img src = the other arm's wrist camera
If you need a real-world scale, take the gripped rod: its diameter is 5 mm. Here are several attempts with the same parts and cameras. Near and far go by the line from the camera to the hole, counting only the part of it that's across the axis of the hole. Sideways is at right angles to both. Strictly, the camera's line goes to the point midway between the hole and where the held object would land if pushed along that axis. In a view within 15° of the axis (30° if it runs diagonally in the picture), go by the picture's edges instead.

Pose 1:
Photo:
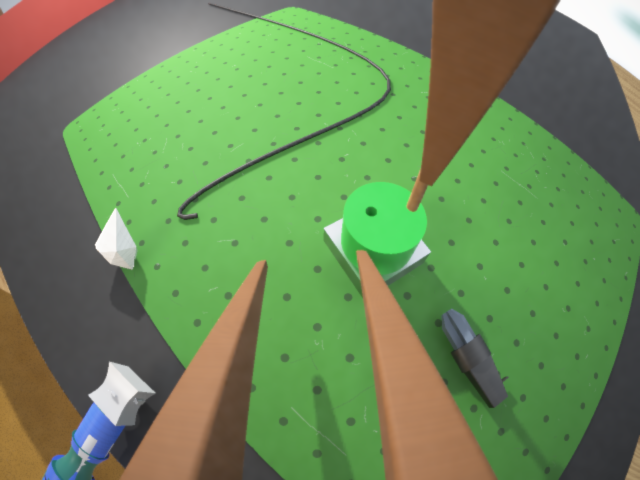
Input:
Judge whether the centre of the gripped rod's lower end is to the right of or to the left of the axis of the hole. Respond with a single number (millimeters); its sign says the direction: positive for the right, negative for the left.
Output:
17
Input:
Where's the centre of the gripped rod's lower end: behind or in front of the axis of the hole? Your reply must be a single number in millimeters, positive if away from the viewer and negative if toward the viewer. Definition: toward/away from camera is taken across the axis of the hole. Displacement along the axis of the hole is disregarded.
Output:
-1
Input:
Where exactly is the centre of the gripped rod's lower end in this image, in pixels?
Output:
(412, 206)
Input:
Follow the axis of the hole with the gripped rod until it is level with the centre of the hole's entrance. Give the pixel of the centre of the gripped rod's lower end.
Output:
(404, 225)
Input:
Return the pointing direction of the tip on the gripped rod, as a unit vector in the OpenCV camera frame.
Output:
[0.00, 0.48, 0.88]
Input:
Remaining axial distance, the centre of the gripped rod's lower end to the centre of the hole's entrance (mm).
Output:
15 mm

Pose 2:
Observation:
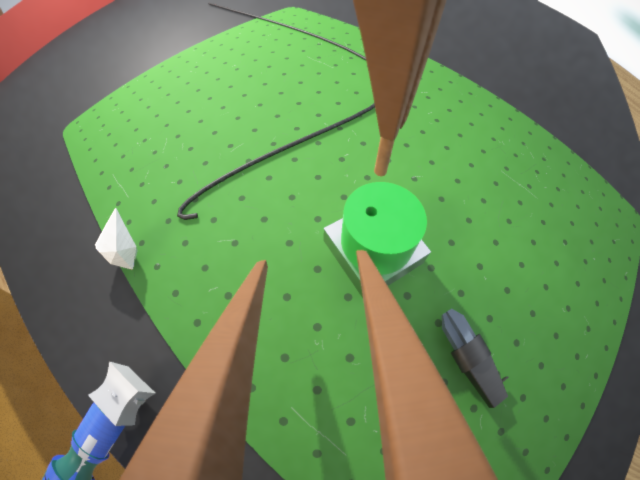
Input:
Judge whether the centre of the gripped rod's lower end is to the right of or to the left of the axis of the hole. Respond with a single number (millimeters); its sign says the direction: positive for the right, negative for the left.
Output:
0
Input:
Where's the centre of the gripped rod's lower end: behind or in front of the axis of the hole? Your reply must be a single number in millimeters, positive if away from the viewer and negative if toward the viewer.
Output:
0
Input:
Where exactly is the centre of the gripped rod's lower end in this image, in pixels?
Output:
(380, 171)
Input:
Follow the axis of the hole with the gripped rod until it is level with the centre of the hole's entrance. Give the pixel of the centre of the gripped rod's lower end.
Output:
(371, 211)
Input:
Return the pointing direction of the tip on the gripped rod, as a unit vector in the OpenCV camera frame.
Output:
[0.01, 0.47, 0.88]
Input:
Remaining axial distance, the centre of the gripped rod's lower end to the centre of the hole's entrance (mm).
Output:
28 mm

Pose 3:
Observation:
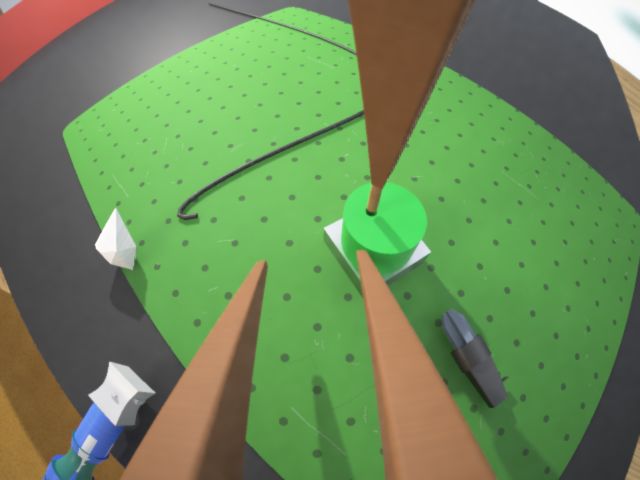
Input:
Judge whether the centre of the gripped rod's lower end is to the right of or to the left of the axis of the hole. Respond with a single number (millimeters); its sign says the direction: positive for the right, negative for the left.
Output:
0
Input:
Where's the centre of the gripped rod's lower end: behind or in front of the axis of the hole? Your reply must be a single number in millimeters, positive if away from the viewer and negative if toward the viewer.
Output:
0
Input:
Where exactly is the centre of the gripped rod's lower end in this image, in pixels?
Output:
(372, 207)
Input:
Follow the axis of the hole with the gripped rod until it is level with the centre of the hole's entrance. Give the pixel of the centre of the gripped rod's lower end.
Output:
(371, 211)
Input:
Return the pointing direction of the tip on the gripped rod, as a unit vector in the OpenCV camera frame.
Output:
[0.00, 0.48, 0.88]
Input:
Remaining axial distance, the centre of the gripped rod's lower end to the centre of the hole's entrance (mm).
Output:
3 mm

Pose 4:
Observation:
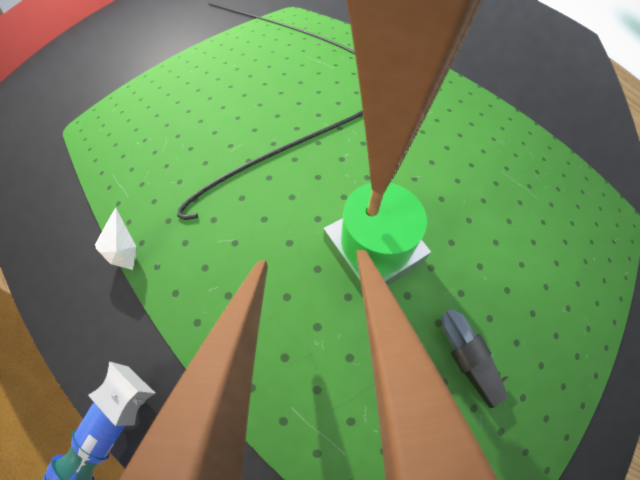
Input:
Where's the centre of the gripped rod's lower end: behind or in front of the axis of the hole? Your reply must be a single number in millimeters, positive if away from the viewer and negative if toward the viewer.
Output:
-4
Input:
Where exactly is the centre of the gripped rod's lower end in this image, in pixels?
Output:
(373, 211)
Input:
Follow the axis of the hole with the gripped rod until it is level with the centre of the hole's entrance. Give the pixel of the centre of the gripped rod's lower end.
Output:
(371, 218)
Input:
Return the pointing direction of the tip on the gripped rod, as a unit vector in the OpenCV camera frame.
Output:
[0.00, 0.45, 0.89]
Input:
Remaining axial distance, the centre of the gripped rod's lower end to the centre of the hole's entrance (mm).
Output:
6 mm

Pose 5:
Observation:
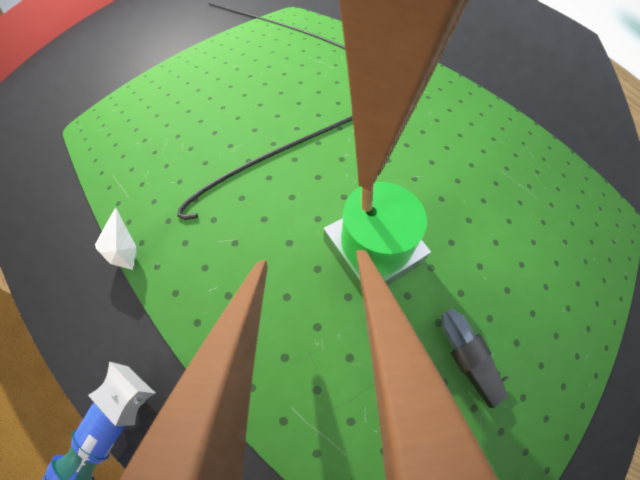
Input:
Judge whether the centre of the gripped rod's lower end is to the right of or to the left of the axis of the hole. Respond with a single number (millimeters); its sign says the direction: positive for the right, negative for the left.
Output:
-3
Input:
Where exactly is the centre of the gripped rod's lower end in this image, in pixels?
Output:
(366, 206)
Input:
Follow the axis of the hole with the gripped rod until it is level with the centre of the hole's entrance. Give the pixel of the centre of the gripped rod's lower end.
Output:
(366, 210)
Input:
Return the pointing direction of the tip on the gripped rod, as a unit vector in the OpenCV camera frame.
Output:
[0.09, 0.46, 0.88]
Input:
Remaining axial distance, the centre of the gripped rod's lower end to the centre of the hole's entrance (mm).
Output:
3 mm

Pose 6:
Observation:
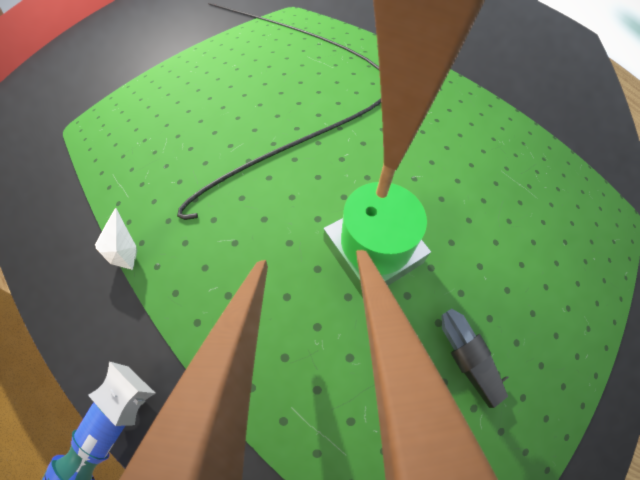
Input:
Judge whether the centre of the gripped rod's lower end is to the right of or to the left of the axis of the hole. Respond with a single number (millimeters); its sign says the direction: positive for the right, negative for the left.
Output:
3
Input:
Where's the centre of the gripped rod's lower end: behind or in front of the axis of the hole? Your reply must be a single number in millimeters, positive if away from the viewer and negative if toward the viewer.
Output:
0
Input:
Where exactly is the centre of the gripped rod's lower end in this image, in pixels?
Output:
(381, 193)
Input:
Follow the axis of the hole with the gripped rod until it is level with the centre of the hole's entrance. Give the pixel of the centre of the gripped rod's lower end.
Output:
(376, 213)
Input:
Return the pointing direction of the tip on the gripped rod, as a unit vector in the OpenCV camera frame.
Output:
[-0.02, 0.47, 0.88]
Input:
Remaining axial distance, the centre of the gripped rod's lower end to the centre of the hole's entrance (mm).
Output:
16 mm

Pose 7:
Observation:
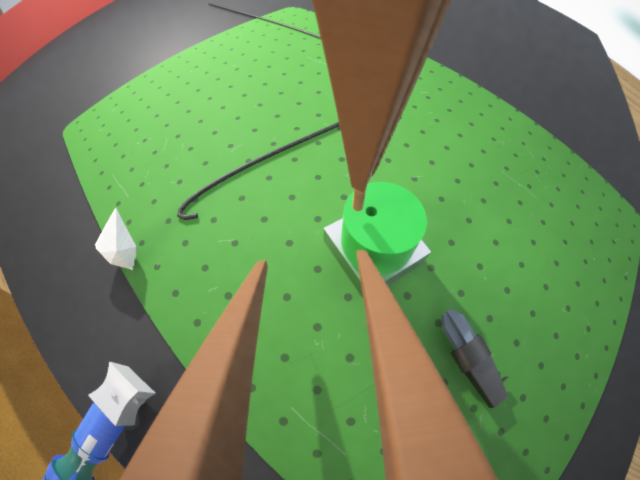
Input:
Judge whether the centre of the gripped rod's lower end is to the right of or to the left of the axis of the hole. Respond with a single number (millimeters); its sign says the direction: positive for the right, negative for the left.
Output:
-7
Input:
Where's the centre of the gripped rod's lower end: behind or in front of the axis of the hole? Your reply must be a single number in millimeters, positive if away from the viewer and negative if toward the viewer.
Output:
-2
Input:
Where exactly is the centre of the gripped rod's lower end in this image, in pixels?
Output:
(357, 206)
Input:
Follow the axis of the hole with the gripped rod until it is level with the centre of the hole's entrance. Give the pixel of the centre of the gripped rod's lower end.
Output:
(356, 212)
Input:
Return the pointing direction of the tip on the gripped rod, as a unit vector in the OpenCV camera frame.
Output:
[0.03, 0.43, 0.90]
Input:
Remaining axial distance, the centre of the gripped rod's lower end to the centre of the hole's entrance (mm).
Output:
5 mm

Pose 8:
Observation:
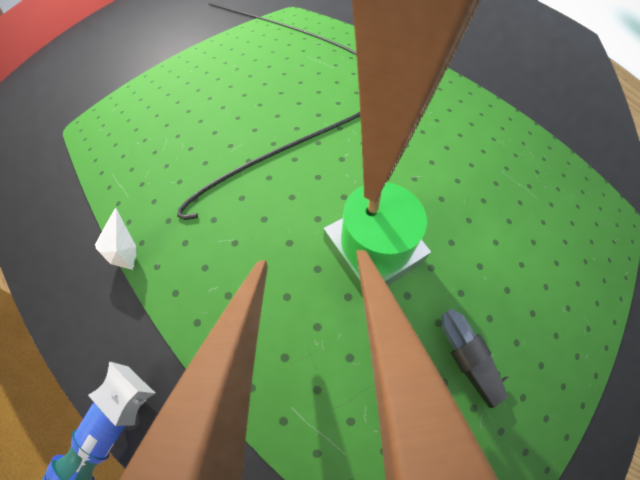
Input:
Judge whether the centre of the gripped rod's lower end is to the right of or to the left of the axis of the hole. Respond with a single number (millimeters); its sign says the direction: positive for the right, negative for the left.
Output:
1
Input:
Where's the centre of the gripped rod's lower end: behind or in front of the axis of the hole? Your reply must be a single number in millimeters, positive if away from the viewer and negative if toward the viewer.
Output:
1
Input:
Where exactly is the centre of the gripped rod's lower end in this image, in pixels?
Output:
(373, 207)
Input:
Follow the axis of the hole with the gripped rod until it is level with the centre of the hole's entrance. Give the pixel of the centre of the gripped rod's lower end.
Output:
(372, 210)
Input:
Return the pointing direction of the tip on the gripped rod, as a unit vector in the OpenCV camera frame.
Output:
[0.08, 0.37, 0.92]
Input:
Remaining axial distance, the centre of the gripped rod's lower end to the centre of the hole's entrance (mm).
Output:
2 mm
